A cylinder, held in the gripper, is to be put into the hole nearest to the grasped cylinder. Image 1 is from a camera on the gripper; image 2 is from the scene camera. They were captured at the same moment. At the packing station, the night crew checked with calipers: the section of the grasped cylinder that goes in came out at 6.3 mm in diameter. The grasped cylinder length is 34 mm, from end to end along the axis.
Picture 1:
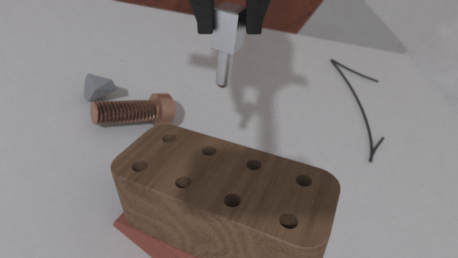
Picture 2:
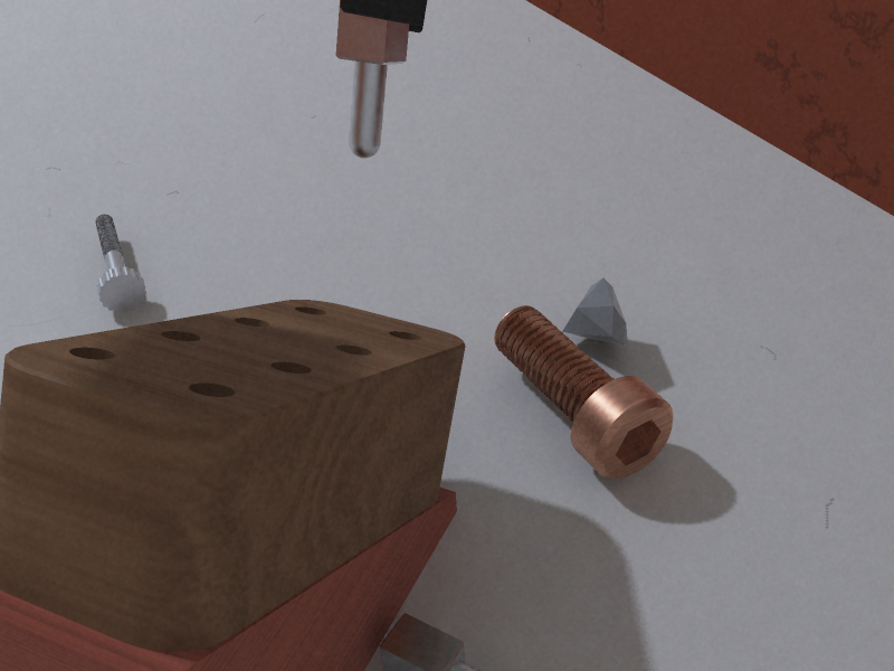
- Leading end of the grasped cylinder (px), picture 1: (222, 86)
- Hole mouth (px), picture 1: (209, 150)
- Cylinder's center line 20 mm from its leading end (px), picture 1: (227, 43)
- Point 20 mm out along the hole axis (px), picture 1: (207, 119)
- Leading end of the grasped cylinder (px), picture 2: (363, 157)
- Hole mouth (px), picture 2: (354, 349)
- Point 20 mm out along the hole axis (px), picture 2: (369, 255)
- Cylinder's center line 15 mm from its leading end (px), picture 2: (369, 79)
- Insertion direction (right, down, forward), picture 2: [-0.17, 0.96, 0.20]
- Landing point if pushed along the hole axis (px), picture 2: (332, 354)
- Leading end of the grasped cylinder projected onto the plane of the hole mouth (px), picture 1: (222, 155)

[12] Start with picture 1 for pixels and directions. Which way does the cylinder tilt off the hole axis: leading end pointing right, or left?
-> Left

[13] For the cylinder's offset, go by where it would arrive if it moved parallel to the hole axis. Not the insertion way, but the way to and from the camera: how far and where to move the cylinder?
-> 4.5 mm farther from the camera

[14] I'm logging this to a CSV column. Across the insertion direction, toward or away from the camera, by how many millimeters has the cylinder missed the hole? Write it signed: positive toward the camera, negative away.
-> 4.5

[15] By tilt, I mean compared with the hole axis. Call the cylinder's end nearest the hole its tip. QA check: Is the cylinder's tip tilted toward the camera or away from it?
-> The tip is tilted 4° away from the camera.
